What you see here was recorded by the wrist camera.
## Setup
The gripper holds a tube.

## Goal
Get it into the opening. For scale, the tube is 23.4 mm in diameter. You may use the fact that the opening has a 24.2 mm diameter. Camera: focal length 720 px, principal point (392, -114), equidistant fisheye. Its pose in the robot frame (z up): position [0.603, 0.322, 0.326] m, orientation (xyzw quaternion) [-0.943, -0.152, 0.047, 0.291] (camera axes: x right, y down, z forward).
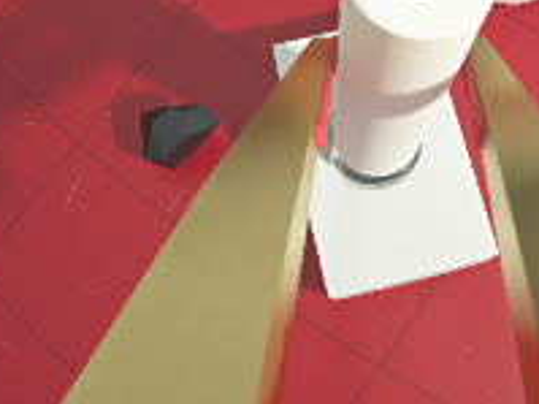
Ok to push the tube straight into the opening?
Not yet. Tilt the tube's rear end 5.2° left, pivoting on its lower end. Move the tube 0.2 cm left and 0.1 cm down in the image. Then slide it straight in.
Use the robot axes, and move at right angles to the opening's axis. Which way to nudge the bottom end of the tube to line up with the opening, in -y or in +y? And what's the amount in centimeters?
-y, 0.1 cm
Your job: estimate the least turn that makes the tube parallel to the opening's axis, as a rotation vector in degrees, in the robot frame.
[2, -5, 0]
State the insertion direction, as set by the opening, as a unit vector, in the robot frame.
[0.00, 0.00, -1.00]
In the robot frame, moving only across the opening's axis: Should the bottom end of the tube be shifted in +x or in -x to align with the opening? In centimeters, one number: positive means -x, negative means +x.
0.1
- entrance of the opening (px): (370, 140)
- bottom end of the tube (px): (376, 134)
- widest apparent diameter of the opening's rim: 88 px
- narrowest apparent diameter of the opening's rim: 83 px
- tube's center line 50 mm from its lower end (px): (393, 72)
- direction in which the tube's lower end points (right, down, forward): [-0.09, 0.57, 0.82]
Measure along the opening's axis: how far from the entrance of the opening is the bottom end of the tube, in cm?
Hard to tell from nearly end-on: probably 0 to 1.5 cm. A side view would settle it.
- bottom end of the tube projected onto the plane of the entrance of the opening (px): (376, 138)
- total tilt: 5.2°
